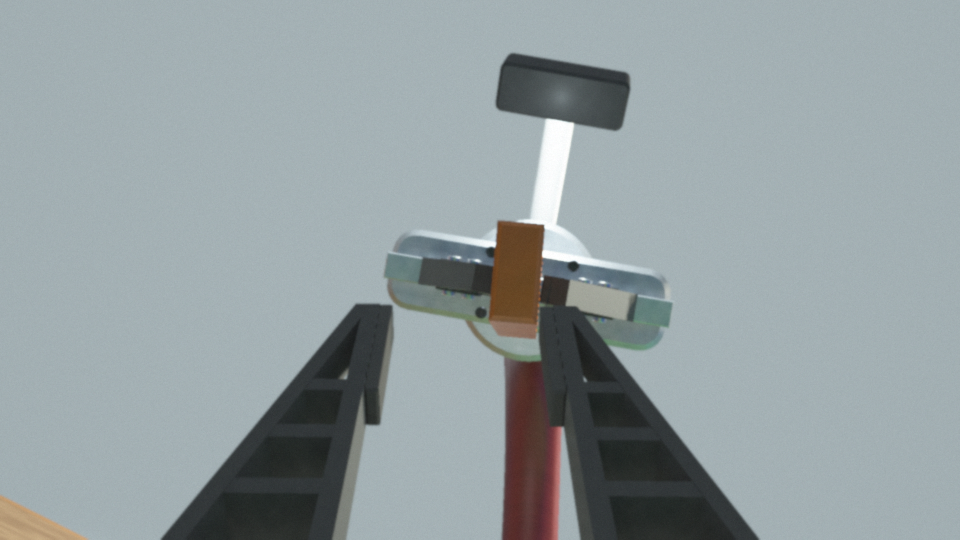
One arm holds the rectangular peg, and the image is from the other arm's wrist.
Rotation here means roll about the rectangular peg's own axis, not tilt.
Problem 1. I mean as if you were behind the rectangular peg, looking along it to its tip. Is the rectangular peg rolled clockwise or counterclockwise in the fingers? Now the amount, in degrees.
Clockwise, 5 degrees
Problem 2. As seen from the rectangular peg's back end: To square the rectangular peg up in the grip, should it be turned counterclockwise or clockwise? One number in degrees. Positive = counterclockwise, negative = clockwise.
5
